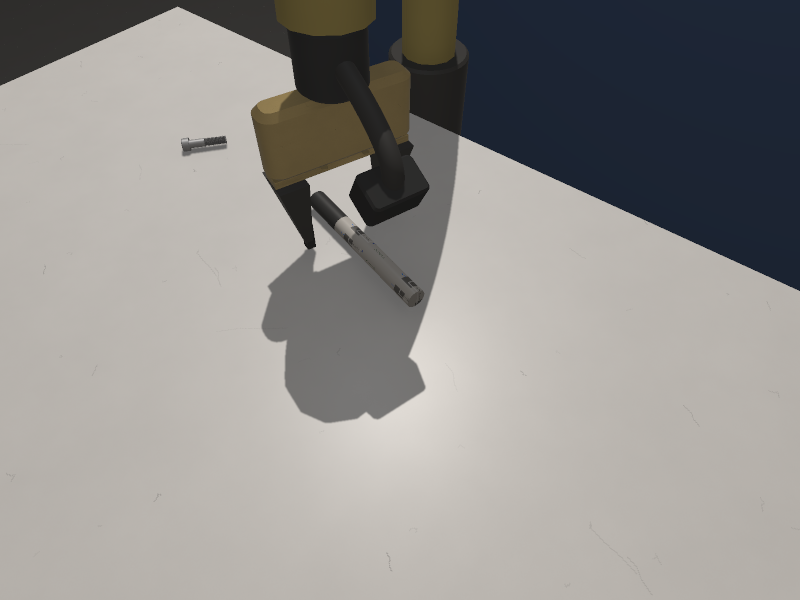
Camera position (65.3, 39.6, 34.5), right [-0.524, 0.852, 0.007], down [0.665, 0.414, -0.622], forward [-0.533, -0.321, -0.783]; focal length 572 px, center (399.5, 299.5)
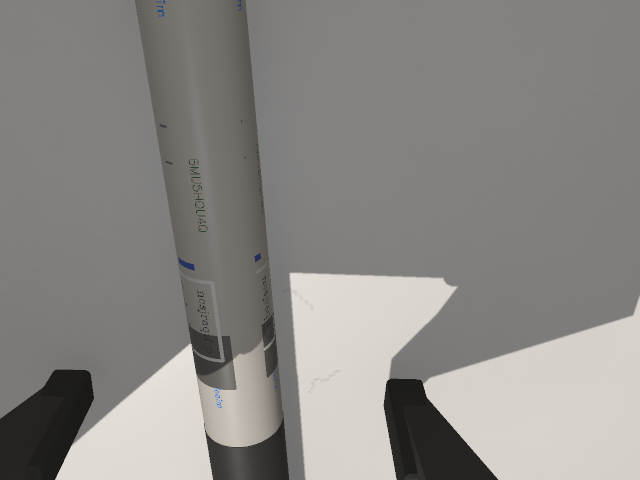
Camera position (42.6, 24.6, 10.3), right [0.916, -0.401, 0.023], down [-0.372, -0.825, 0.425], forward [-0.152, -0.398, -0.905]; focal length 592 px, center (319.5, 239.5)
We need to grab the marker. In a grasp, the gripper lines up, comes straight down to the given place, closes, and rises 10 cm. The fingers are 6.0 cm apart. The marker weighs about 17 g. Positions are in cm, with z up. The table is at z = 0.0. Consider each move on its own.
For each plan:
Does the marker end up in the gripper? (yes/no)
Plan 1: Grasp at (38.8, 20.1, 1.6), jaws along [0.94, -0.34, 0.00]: no
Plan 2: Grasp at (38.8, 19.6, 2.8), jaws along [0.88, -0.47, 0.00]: no
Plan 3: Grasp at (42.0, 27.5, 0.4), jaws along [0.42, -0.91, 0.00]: no
